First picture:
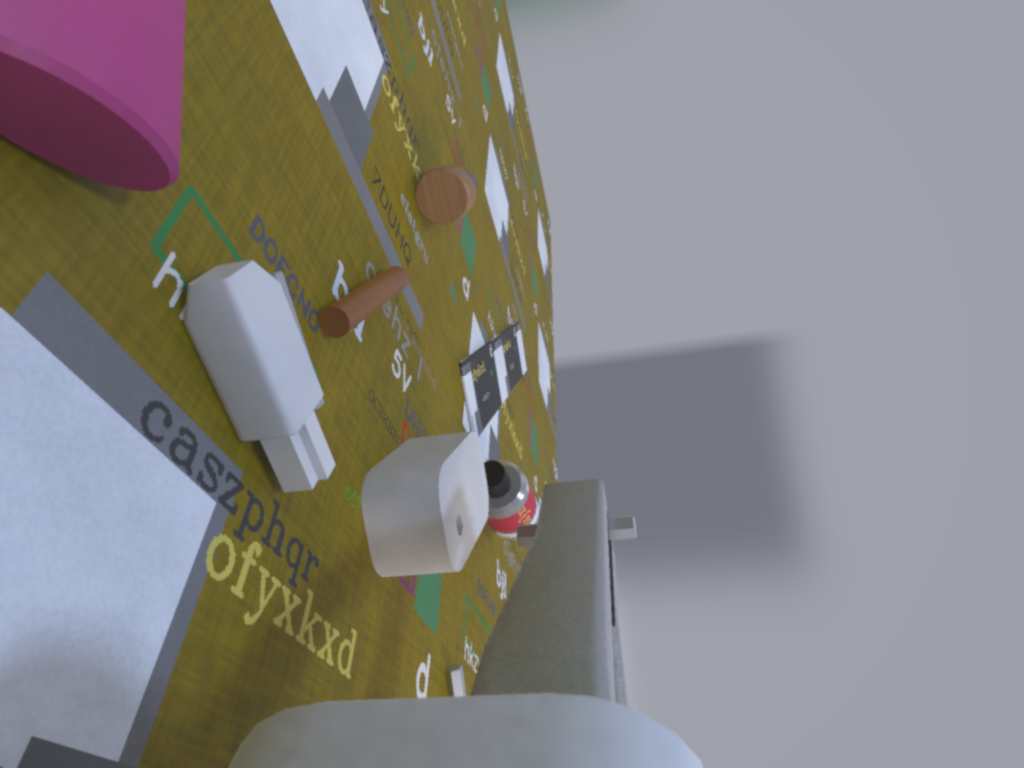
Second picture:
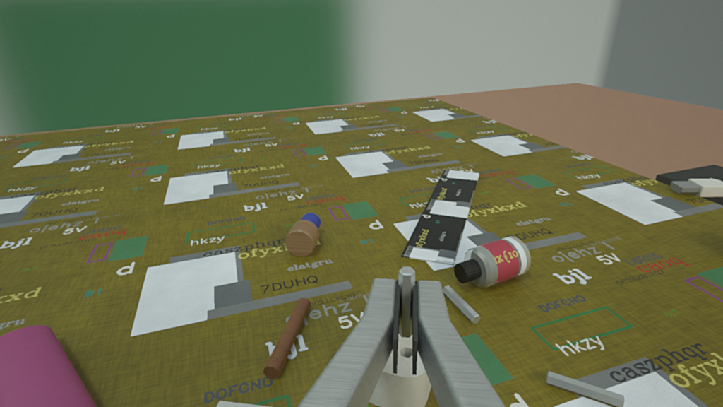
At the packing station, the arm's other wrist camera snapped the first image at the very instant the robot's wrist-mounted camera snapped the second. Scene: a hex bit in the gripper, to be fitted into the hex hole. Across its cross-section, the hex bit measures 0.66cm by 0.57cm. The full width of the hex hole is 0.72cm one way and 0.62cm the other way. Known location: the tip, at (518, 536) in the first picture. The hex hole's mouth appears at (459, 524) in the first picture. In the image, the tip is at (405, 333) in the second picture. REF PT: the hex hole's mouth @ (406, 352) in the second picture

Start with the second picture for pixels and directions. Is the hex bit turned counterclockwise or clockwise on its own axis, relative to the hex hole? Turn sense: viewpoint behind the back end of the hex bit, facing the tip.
Counterclockwise
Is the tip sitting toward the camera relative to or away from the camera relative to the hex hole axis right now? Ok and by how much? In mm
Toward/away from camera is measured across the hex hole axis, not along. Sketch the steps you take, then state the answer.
The second picture: tip at (405, 333), hex hole at (406, 352)
The first picture: tip at (518, 536), hex hole at (459, 524)
Let g be the gap along the axis, d the offset away from the second picture's camera, and s the offset to the right in the second picture
s ≈ -0.7 mm
In the second picture it looks 7.6 mm out along the axis: 0.72 g + 0.7 d = 7.6
In the first picture it looks 16.2 mm out along the axis: 0.96 g + 0.23 d + 0.16 s = 16.2
Solving: g = 19.1 mm, d = -8.8 mm
Answer: Toward, 8.8 mm
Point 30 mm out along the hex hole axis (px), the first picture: (558, 516)
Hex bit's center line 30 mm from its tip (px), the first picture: (625, 527)
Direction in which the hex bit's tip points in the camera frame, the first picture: [-0.98, 0.12, 0.18]
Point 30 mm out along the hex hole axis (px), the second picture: (407, 300)
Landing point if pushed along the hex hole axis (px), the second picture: (404, 366)
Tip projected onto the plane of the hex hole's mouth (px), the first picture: (453, 541)
